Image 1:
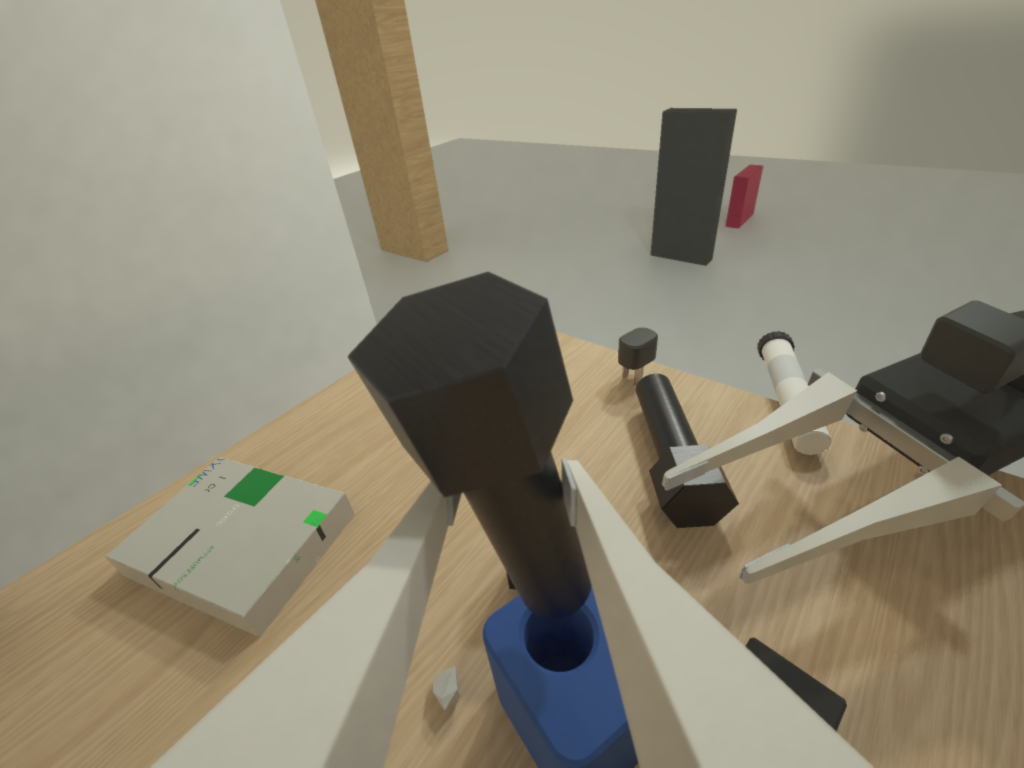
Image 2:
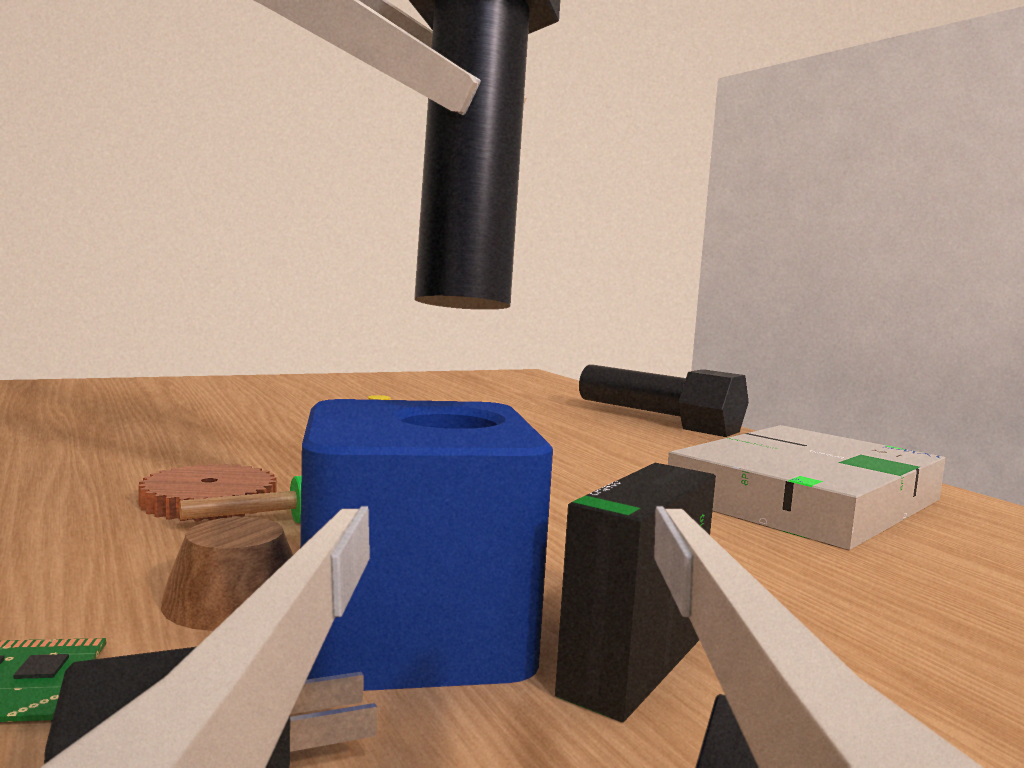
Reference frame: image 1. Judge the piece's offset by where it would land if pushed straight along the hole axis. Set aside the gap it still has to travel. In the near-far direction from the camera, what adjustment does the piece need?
Move it nearer the camera.

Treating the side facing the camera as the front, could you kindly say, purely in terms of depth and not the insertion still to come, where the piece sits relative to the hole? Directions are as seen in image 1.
Behind it

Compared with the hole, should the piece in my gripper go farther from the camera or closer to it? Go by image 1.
It should go closer to the camera.

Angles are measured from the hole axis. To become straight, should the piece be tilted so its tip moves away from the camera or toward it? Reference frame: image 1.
It should be tilted so its tip moves toward the camera.

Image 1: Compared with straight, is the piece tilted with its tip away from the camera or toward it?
It's tilted with its tip away from the camera.

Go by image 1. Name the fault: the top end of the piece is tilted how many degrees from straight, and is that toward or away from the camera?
3.6 degrees toward the camera

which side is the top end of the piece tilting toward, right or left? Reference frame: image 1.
left

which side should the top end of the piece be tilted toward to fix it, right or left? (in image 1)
right

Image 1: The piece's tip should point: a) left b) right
a
